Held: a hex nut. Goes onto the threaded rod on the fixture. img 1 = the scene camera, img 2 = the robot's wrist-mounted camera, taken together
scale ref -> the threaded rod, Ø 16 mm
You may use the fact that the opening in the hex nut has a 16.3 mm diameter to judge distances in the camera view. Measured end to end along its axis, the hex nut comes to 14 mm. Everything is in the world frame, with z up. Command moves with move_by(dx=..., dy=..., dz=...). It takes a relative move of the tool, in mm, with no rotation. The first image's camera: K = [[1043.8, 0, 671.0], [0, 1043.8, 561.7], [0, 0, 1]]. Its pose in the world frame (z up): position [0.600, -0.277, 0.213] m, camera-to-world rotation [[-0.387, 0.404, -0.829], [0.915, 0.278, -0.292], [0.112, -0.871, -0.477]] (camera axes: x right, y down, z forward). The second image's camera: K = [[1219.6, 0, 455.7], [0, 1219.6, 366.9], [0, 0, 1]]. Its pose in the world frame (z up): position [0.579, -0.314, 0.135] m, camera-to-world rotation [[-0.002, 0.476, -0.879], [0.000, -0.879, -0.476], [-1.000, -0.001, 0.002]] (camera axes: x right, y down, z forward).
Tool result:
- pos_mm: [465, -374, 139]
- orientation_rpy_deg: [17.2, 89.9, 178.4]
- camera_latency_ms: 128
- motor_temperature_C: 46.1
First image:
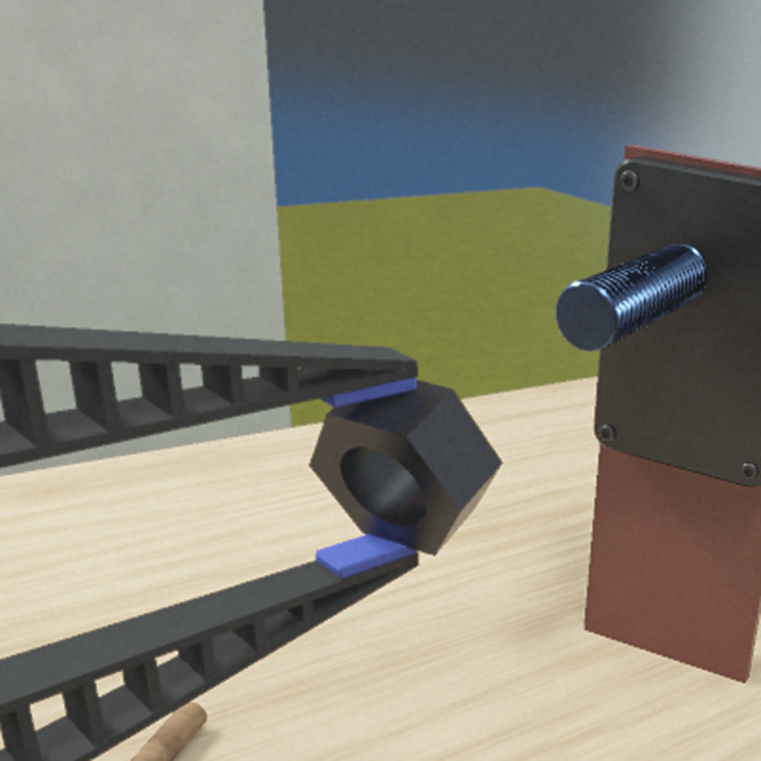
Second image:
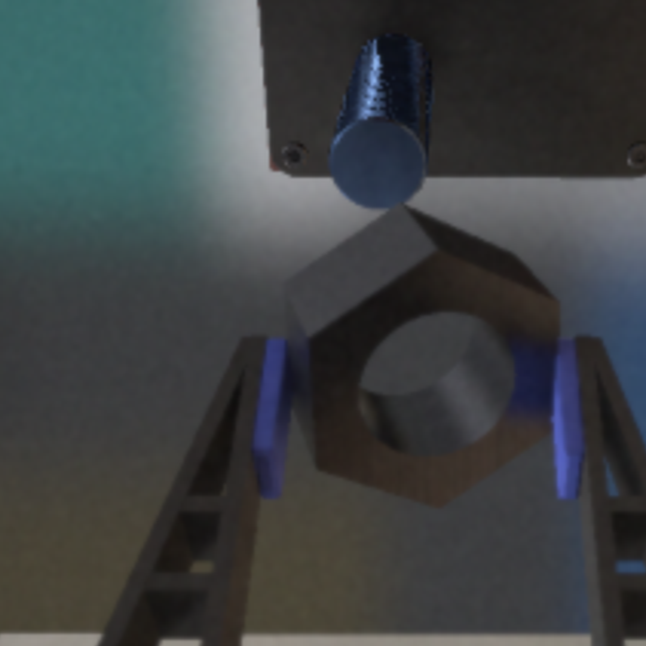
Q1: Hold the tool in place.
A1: move_by(dx=0, dy=0, dz=0)
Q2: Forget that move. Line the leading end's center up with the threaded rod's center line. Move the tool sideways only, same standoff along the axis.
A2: move_by(dx=0, dy=-4, dz=7)
